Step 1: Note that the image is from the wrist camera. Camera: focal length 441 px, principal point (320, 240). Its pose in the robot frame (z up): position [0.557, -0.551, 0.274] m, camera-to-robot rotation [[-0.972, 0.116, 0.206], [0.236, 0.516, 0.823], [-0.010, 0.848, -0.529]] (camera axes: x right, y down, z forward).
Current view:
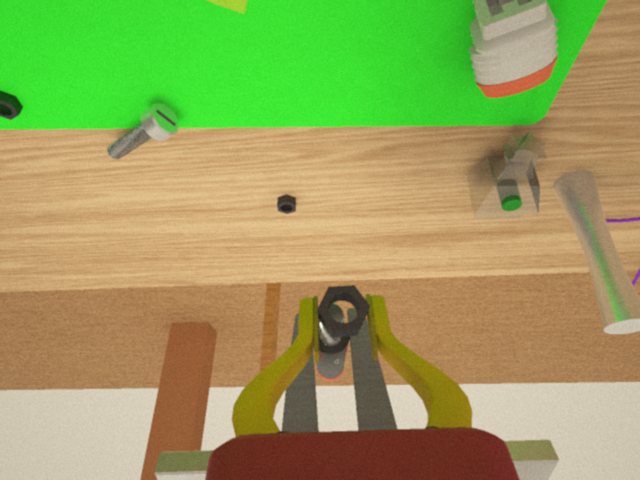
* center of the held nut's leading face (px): (342, 314)
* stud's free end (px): (331, 315)
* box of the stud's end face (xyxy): [318, 302, 344, 328]
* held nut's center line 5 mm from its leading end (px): (343, 310)
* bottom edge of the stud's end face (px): (331, 328)
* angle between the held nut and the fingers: 62°
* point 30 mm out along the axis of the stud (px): (331, 290)
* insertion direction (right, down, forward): [0.02, 0.42, 0.91]
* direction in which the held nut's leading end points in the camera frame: [-0.01, 0.44, 0.90]
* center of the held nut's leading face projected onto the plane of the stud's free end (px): (341, 318)
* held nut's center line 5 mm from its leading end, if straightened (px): (342, 311)

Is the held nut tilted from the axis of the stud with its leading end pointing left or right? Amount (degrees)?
2° left

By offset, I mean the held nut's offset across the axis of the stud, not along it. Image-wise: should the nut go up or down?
Up

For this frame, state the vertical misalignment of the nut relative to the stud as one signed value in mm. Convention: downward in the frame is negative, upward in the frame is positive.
-1.1 mm

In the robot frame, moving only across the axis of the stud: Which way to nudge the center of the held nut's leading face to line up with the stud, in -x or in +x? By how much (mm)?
3.8 mm +x

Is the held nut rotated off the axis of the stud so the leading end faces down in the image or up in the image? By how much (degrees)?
2° down

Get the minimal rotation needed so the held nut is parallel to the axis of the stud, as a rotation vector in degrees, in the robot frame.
[-2, 1, 2]

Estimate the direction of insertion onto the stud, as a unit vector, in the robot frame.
[0.22, 0.97, -0.13]

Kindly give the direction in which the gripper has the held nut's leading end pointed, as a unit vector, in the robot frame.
[0.25, 0.96, -0.10]

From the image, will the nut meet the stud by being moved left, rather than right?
Yes

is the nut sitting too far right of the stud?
yes
